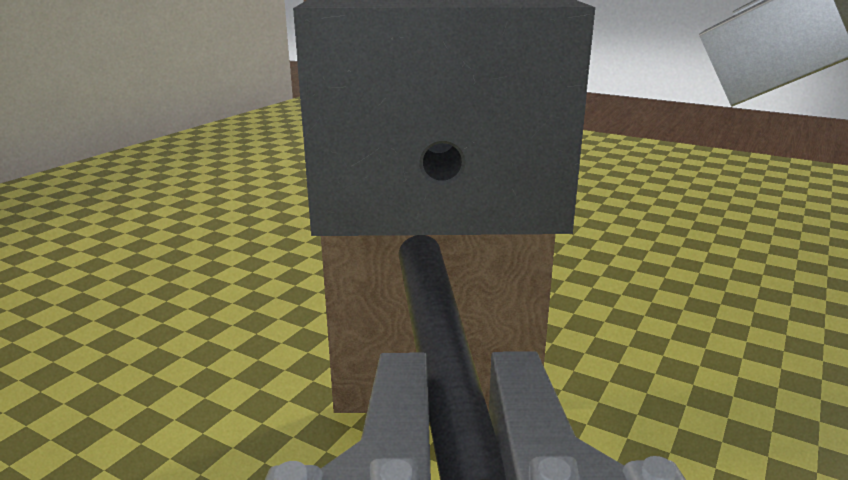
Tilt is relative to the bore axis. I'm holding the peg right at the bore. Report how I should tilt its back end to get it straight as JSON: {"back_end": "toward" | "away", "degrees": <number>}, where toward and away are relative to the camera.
{"back_end": "toward", "degrees": 6}
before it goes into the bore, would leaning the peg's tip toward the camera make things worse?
yes
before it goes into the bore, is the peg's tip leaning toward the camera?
yes
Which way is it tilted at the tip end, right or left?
left
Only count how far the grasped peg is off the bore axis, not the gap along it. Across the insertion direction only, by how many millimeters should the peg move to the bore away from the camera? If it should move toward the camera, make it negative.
-13.8 mm
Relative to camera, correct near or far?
Near
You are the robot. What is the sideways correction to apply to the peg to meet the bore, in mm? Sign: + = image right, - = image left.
+8.4 mm
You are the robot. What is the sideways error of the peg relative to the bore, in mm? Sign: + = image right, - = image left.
-8.4 mm
